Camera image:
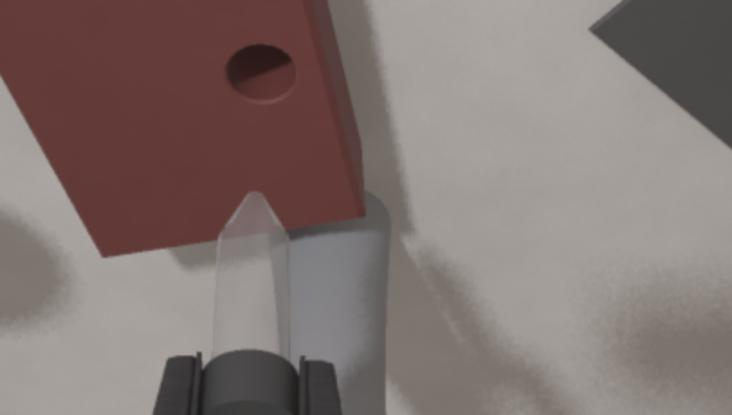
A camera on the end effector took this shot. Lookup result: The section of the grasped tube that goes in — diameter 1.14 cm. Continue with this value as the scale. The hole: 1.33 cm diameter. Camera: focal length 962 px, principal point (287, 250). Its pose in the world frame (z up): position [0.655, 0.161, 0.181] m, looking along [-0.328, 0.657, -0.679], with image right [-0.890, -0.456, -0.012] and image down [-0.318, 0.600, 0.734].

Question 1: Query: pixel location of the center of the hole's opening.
(261, 74)
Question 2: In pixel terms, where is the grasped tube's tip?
(255, 197)
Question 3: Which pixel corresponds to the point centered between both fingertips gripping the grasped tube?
(250, 376)
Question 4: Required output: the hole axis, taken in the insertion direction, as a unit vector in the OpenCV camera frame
[0.01, -0.73, 0.68]
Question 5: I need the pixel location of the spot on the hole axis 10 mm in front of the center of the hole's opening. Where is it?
(259, 107)
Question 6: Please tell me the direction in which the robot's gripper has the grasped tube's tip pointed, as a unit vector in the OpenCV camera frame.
[0.00, -0.74, 0.67]
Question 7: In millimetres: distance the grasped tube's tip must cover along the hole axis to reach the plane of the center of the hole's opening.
35 mm
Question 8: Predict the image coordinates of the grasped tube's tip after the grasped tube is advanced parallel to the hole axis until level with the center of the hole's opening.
(261, 68)
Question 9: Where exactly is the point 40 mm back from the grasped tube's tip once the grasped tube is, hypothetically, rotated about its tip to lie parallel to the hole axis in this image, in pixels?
(245, 399)
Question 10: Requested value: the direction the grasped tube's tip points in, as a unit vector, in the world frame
[0.02, 0.00, -1.00]
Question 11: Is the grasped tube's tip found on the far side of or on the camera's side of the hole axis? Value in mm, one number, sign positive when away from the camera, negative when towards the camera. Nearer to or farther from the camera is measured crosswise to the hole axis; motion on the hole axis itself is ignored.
-2
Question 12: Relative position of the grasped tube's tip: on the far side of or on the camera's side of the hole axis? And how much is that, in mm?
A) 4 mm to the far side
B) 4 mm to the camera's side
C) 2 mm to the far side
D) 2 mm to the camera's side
D
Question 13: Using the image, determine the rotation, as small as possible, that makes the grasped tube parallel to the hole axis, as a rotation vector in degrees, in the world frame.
[0, 1, 0]
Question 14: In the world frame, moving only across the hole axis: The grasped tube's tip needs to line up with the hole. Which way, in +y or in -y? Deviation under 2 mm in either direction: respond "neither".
neither
